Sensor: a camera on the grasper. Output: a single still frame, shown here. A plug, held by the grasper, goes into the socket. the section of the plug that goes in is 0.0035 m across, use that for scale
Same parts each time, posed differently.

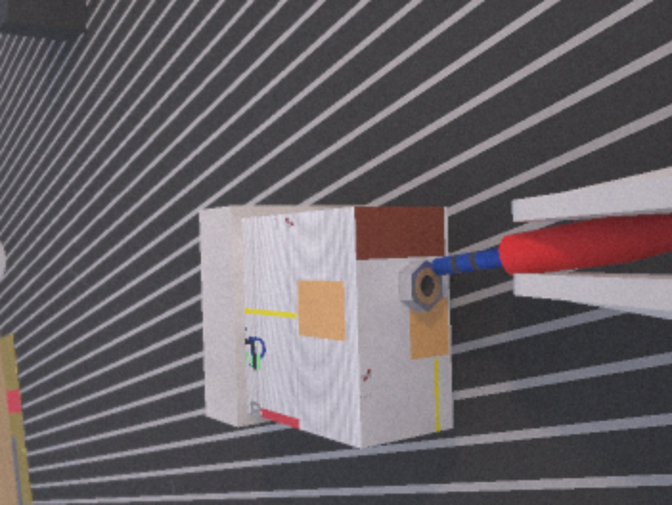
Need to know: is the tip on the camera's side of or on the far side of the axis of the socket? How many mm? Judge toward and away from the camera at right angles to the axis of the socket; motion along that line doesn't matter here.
Far side, 1.7 mm

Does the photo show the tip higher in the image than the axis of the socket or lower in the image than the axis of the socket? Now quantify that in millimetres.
Higher, 3.6 mm

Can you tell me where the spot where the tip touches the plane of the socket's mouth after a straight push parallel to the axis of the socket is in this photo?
(433, 267)

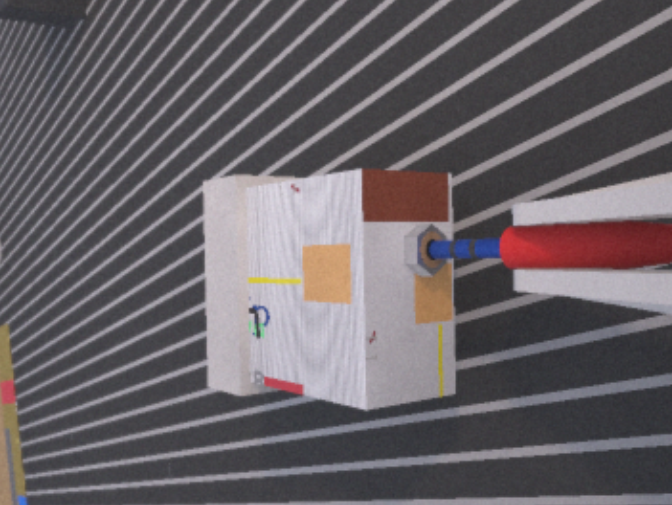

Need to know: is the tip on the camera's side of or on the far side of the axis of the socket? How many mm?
0.0 mm

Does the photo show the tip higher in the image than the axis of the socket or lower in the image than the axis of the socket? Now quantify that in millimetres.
0.0 mm

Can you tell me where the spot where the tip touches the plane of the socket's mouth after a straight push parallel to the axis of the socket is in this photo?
(432, 249)

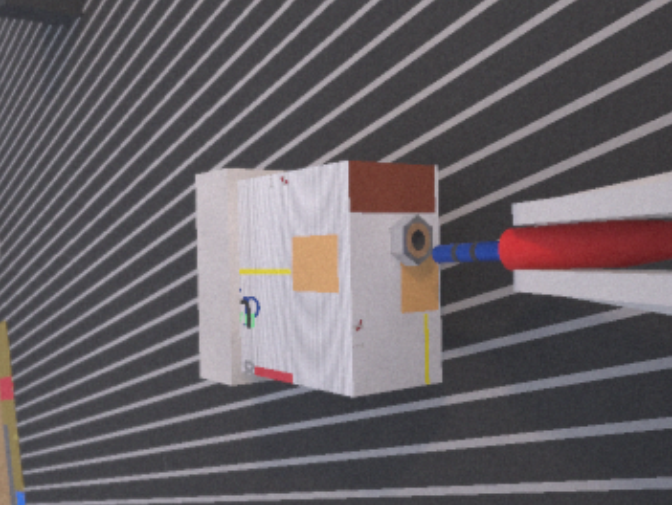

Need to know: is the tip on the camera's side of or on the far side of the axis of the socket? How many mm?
Far side, 1.0 mm

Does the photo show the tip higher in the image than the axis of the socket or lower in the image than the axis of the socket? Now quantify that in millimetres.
Lower, 2.9 mm

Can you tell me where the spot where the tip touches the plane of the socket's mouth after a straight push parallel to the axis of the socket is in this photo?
(421, 254)

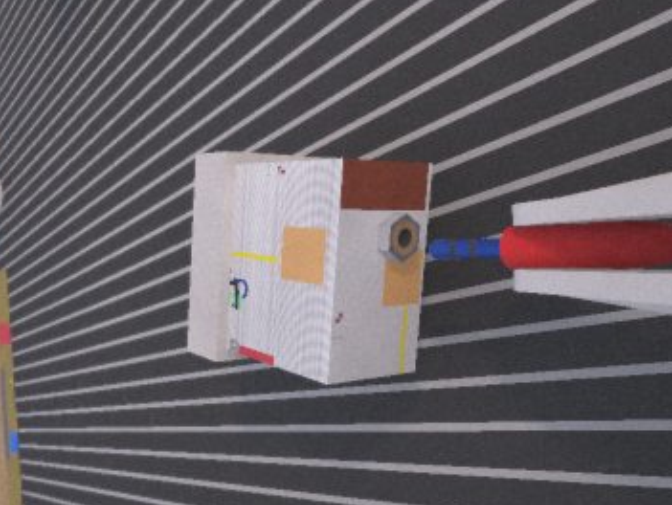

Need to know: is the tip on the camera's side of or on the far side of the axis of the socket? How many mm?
Camera's side, 0.7 mm

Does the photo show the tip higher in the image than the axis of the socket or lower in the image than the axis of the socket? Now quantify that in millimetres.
Lower, 1.8 mm

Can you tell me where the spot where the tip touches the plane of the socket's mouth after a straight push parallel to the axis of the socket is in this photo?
(401, 246)

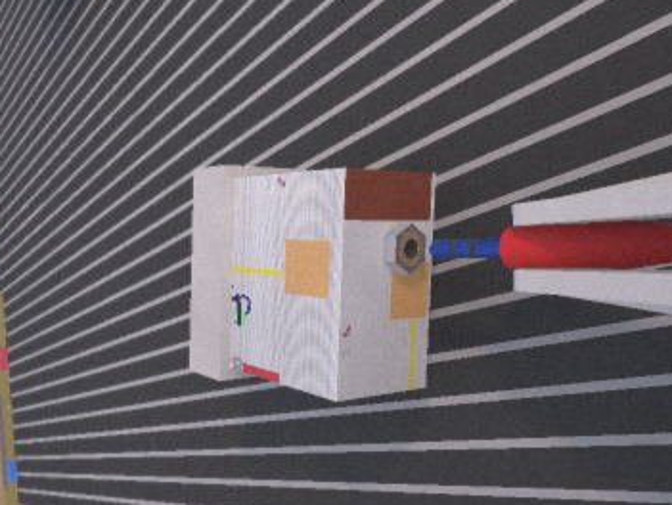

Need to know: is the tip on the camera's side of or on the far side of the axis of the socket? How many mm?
Far side, 1.1 mm

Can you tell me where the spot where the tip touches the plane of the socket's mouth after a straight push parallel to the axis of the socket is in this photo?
(414, 249)

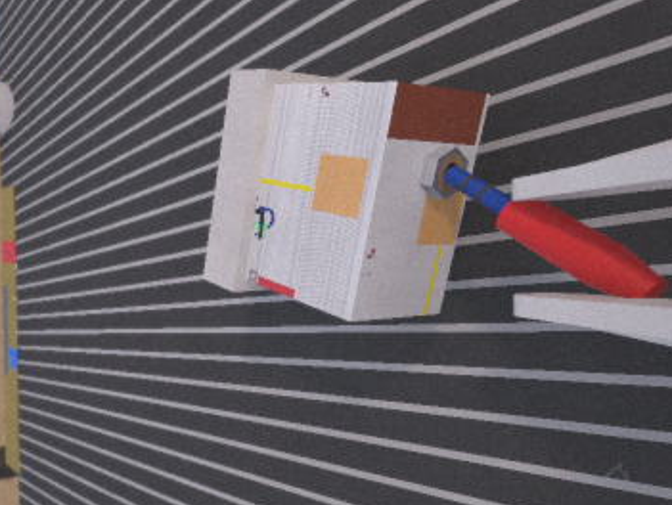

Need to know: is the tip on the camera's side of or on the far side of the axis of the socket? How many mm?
Camera's side, 1.3 mm

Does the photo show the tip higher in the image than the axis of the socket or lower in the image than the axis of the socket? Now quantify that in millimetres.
Higher, 0.1 mm

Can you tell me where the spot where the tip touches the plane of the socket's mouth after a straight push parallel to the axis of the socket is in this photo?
(446, 172)

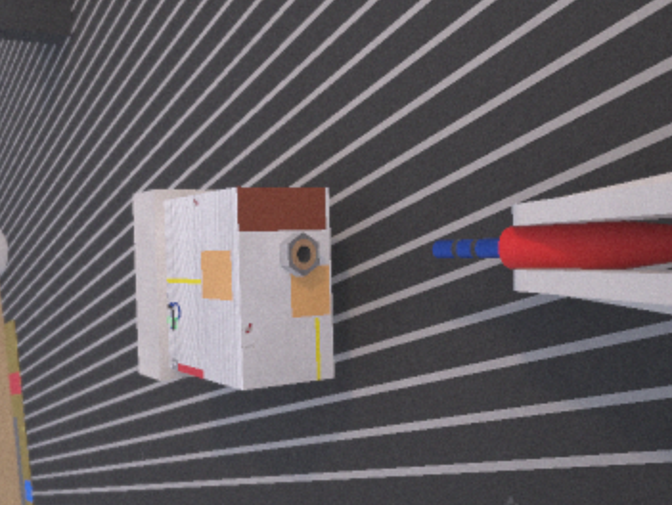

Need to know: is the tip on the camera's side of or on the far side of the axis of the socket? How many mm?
Far side, 9.1 mm

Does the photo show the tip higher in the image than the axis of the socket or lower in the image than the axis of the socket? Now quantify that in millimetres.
Higher, 0.3 mm

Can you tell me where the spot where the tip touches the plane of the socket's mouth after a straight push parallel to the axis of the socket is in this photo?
(335, 252)

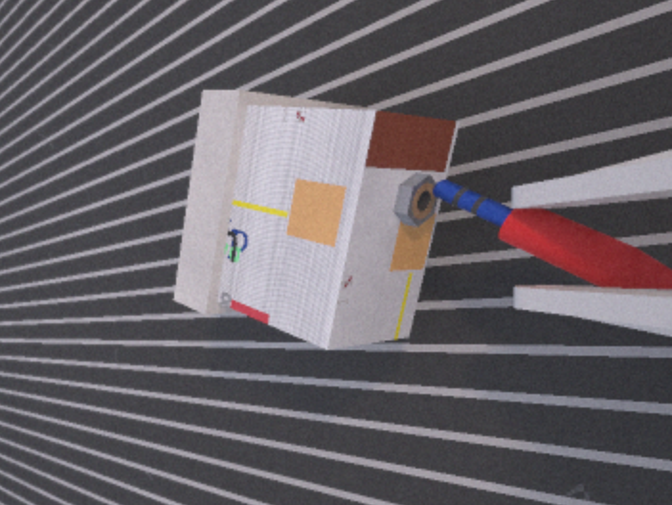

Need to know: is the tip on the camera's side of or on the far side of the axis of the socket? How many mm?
0.0 mm

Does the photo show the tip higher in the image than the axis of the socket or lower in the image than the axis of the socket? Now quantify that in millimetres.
Higher, 3.0 mm

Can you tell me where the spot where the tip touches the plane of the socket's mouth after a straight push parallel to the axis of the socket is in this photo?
(428, 185)
